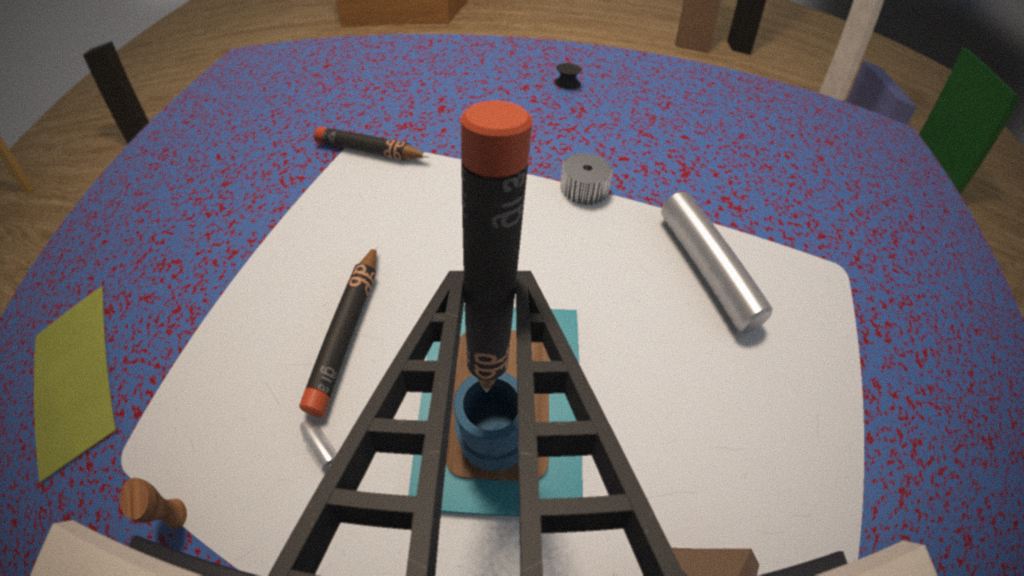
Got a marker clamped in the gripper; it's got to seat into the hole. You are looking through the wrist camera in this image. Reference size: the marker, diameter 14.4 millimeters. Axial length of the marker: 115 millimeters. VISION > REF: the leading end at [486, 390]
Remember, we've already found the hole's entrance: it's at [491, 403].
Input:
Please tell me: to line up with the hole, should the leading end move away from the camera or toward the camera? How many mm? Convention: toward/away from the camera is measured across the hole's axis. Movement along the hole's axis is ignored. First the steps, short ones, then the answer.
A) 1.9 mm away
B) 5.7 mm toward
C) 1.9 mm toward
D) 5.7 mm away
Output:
Leading end at [486, 390], hole at [491, 403]
Gap along the axis ≈ 0.2 mm
Pushed straight in, it lands at [486, 390]
Its miss has a component of 13.6 px away from the camera
Scale that way ≈ 2.38 px/mm
Offset = 13.6 / 2.38 = 5.7 mm
Answer: B

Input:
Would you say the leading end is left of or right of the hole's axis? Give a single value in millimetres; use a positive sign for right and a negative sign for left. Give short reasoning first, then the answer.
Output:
Leading end at [486, 390], hole at [491, 403]
Gap along the axis ≈ 0.2 mm
Pushed straight in, it lands at [486, 390]
Its miss has a component of 3.3 px left
Scale that way ≈ 2.6 px/mm
Offset = 3.3 / 2.6 = 1.3 mm
Answer: -1.3

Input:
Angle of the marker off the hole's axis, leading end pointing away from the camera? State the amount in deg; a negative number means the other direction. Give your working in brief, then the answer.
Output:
Leading end at [486, 390]
50 mm back along its center line: [488, 312]
If it were straight, that would be at [479, 322]
The difference has a component of 9.5 px away from the camera
At about 2.86 px/mm, that's 9.5 / 2.86 = 3.3 mm
Its back end leans asin(3.3 / 50) = 4° that way, so its leading end points toward the camera
Answer: -4

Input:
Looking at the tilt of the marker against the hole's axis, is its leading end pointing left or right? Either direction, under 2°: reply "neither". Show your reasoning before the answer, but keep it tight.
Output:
Leading end at [486, 390]
50 mm back along its center line: [488, 312]
If it were straight, that would be at [479, 322]
The difference has a component of 10.5 px right
At about 3.39 px/mm, that's 10.5 / 3.39 = 3.1 mm
Its back end leans asin(3.1 / 50) = 4° that way, so its leading end points left
Answer: left

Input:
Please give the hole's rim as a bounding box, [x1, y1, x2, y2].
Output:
[462, 378, 519, 430]

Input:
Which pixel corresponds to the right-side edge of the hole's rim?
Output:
[519, 400]

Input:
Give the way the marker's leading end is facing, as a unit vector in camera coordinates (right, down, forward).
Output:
[-0.05, 0.66, 0.75]

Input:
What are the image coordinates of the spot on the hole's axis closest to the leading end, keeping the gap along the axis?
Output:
[491, 403]
